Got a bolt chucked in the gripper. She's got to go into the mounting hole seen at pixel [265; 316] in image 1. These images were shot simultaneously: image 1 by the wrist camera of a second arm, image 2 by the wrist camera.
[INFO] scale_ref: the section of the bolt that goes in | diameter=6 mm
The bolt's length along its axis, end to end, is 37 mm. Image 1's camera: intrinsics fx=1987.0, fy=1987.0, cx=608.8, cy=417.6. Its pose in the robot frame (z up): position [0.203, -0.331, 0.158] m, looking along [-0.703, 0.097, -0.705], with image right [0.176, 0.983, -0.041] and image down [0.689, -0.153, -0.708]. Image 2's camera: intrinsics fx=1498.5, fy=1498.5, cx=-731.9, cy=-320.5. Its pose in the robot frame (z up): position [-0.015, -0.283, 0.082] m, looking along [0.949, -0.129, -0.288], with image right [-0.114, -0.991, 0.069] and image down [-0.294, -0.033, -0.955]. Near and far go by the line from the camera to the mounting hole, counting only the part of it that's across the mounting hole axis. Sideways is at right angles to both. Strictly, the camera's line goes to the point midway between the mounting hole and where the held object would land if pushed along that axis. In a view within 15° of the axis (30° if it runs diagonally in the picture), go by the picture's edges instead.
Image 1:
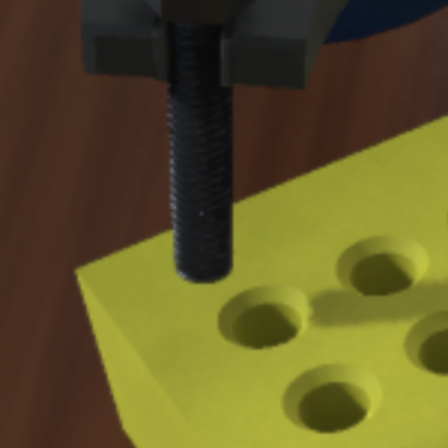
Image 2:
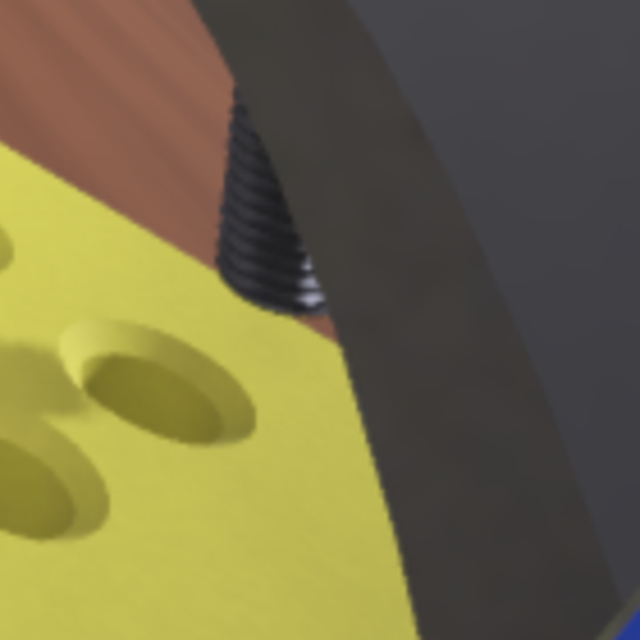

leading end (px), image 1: [203, 266]
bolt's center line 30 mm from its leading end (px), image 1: [198, 9]
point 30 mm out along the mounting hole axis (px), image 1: [211, 71]
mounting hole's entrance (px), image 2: [155, 379]
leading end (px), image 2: [277, 284]
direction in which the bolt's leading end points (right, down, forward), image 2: [0.10, 0.95, 0.29]
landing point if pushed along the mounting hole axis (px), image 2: [245, 387]
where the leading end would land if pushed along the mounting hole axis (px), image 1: [216, 318]

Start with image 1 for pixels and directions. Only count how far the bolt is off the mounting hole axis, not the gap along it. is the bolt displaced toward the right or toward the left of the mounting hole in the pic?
toward the left

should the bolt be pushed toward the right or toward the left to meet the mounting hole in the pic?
toward the right

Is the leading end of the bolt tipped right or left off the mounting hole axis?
left

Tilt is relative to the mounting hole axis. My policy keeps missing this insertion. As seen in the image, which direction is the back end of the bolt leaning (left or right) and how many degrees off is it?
Right, 9.4 degrees

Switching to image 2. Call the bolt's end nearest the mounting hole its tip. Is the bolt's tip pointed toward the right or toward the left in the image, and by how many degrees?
Toward the right, 7.3°

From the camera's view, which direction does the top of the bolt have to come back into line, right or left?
Right
